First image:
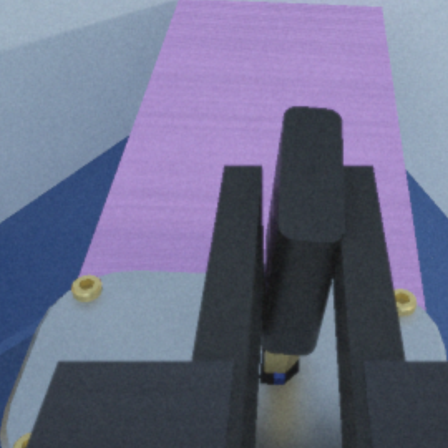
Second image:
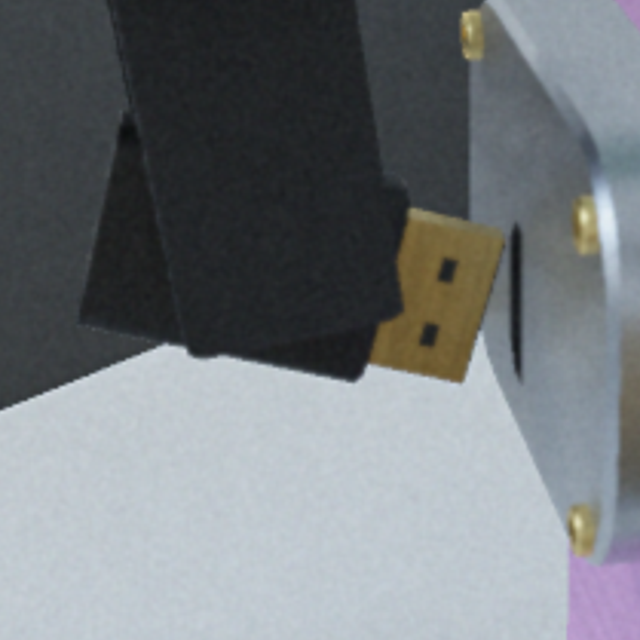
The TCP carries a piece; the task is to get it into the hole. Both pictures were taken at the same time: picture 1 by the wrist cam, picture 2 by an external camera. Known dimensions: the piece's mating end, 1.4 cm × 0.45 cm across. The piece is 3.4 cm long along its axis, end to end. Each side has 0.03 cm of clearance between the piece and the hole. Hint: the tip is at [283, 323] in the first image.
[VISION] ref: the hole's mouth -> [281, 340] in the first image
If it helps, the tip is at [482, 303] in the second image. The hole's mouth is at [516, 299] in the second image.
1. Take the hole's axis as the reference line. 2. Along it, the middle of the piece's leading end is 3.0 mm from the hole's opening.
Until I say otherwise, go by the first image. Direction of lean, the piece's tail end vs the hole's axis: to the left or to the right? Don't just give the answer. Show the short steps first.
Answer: Tip at [283, 323]
30 mm back along its center line: [308, 189]
If it were straight, that would be at [289, 137]
The difference has a component of 19.9 px to the right
At about 8.58 px/mm, that's 19.9 / 8.58 = 2.3 mm
Its tail end leans asin(2.3 / 30) = 4° that way, so its tip points to the left
So: Right
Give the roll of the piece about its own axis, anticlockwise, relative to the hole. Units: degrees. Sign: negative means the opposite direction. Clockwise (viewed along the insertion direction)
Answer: 1
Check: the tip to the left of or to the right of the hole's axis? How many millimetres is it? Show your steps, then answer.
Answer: Tip at [283, 323], hole at [281, 340]
Gap along the axis ≈ 3.0 mm
Pushed straight in, it lands at [282, 339]
Its miss has a component of 1.0 px to the right
Scale that way ≈ 7.31 px/mm
Offset = 1.0 / 7.31 = 0.1 mm
So: 0.1 mm right
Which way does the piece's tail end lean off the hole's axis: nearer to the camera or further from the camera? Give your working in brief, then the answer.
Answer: If it were straight, the piece would be seen about 44° from end-on
It's seen about 28° from end-on
Its tail end leans 44 - 28 = 16° nearer to the camera, so its tip points further from the camera
So: Nearer
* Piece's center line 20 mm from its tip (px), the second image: [259, 254]
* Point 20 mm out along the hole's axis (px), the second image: [289, 316]
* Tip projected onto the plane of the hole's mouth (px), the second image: [515, 301]
